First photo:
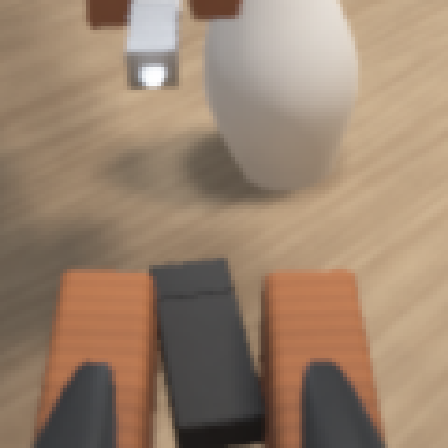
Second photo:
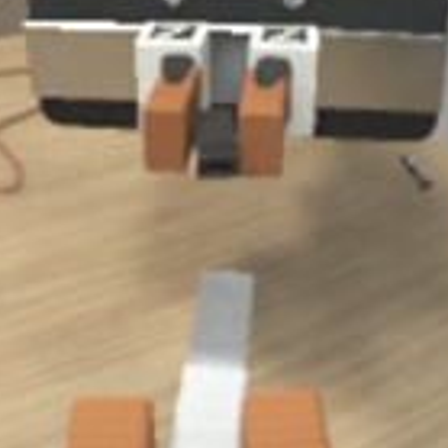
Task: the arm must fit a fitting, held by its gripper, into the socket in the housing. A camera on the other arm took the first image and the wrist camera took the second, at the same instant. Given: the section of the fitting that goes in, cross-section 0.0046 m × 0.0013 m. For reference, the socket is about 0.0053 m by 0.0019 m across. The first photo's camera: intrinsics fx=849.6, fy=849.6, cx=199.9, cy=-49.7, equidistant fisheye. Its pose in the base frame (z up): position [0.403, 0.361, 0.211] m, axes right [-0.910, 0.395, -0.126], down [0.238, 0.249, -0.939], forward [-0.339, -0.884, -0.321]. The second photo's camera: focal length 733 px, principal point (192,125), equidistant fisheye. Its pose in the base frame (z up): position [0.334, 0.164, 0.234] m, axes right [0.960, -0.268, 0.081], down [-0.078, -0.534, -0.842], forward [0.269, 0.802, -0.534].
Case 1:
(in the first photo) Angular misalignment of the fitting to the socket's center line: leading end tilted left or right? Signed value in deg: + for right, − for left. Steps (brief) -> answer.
Leading end at (151,86)
20 mm back along its center line: (155,25)
If it were straight, that would be at (139,25)
The difference has a component of 15.2 px right
At about 5.62 px/mm, that's 15.2 / 5.62 = 2.7 mm
Its rear end leans asin(2.7 / 20) = 8° that way, so its leading end points left
Answer: -8
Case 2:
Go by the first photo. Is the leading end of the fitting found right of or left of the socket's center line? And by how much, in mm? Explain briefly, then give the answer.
Leading end at (151,86), socket at (187,276)
Gap along the axis ≈ 39.6 mm
Pushed straight in, it lands at (188,264)
Its miss has a component of 2.7 px right
Scale that way ≈ 8.33 px/mm
Offset = 2.7 / 8.33 = 0.3 mm
Answer: Right, 0.3 mm
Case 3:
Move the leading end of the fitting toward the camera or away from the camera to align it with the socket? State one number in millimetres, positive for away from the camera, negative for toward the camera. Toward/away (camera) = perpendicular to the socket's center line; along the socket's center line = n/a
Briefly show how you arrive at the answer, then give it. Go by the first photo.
The first photo: leading end at (151,86), socket at (187,276)
The second photo: leading end at (229,271), socket at (218,167)
Let g be the gap along the axis, d the offset away from the first photo's camera, and s the offset to the right in the first photo
s ≈ 0.3 mm
In the first photo it looks 30.3 mm out along the axis: 0.73 g - 0.69 d = 30.3
In the second photo it looks 17.6 mm out along the axis: 0.49 g + 0.85 d - 0.18 s = 17.6
Solving: g = 39.6 mm, d = -2.0 mm
Answer: 2.0
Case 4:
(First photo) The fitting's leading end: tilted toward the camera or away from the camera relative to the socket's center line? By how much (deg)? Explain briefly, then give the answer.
Leading end at (151,86)
20 mm back along its center line: (155,25)
If it were straight, that would be at (139,25)
The difference has a component of 2.9 px away from the camera
At about 4.89 px/mm, that's 2.9 / 4.89 = 0.6 mm
Its rear end leans asin(0.6 / 20) = 2° that way, so its leading end points toward the camera
Answer: Toward, 2°
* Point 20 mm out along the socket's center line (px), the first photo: (167,174)
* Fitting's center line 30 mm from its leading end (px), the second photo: (211,406)
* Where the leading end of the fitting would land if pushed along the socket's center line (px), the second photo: (218,158)
